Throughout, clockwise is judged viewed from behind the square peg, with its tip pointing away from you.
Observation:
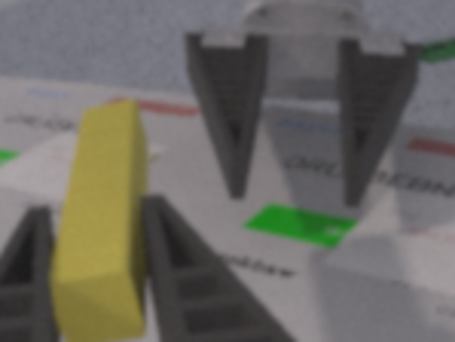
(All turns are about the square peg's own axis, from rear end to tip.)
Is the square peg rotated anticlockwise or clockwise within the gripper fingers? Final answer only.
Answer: anticlockwise

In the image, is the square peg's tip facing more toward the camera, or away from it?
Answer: away

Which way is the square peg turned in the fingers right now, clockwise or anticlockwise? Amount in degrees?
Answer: anticlockwise, 9.6 deg
